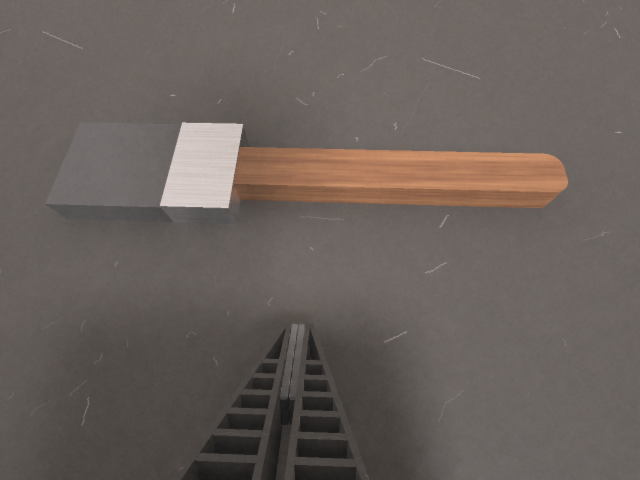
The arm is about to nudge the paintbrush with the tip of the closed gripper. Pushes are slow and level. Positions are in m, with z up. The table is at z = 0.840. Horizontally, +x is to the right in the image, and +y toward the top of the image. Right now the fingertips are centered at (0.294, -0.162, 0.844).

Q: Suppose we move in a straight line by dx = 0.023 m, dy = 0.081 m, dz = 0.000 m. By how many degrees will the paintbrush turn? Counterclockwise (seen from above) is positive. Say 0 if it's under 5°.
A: 19

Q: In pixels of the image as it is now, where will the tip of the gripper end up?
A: (357, 144)
